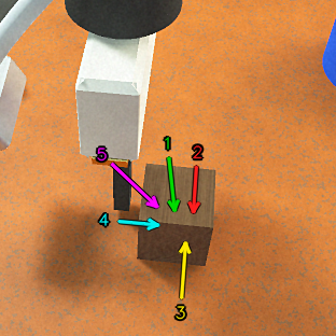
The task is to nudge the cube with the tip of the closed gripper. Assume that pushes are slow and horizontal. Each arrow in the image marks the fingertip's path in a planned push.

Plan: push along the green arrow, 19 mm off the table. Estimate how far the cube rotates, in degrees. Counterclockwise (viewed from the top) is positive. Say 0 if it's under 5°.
0
